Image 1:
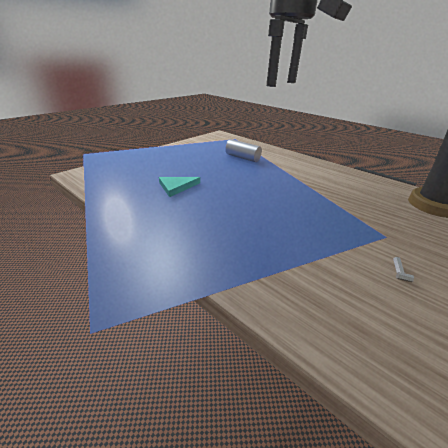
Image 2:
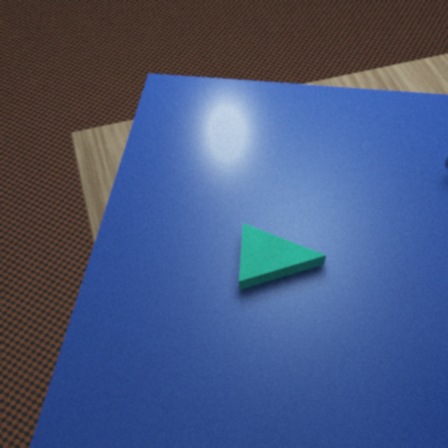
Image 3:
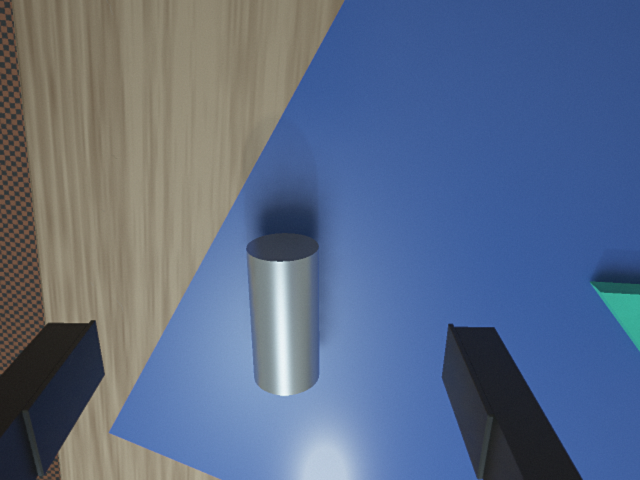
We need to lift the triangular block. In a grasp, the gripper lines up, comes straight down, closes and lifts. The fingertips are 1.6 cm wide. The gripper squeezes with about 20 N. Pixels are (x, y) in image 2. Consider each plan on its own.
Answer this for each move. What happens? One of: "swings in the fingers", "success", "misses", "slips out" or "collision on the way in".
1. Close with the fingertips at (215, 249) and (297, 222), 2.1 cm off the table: misses
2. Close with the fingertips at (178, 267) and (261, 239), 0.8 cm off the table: collision on the way in
